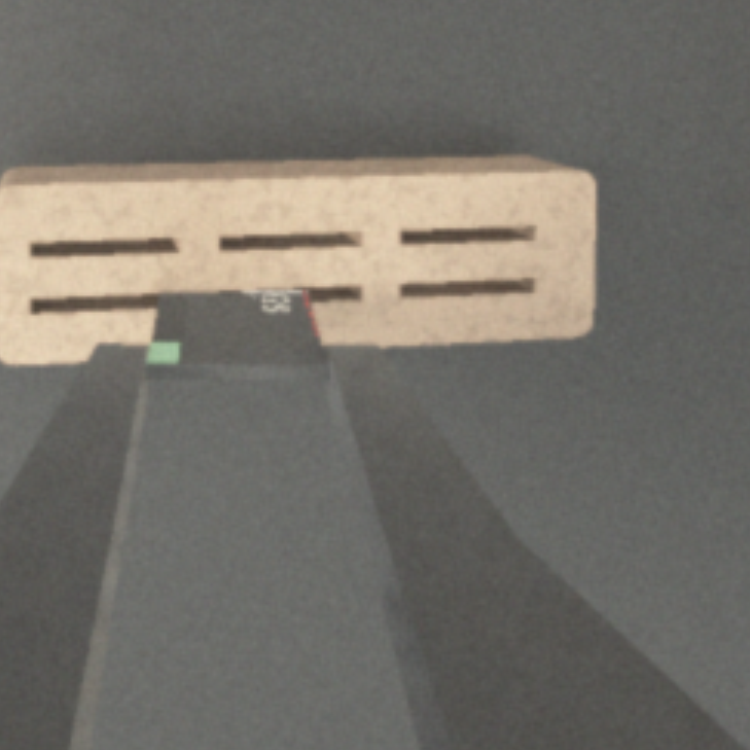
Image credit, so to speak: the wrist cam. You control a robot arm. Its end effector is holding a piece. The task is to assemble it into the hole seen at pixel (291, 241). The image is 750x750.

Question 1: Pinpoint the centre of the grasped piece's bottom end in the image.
[233, 297]
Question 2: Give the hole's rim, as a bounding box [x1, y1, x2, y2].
[219, 231, 362, 251]
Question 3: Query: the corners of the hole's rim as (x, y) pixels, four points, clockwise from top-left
[219, 236], [362, 231], [362, 246], [219, 251]
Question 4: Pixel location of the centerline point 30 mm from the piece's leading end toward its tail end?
[237, 367]
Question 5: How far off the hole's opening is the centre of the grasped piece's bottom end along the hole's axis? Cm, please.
0.32 cm
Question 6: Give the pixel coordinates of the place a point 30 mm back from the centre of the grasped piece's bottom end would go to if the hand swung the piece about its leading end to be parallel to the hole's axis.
[272, 357]
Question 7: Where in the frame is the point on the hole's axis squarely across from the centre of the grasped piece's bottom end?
[296, 245]
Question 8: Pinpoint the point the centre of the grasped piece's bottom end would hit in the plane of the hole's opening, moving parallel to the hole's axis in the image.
[230, 292]
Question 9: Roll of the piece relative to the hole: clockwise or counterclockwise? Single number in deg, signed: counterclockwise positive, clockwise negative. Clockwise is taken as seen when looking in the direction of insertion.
0
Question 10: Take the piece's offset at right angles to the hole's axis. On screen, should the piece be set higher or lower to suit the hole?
higher
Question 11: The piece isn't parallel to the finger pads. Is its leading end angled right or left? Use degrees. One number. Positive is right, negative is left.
0
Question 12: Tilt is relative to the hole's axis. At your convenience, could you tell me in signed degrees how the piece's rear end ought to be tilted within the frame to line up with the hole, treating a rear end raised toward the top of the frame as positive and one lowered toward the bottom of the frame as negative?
+2°
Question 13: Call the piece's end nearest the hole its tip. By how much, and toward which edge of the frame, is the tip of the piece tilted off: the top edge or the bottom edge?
2° toward the top edge
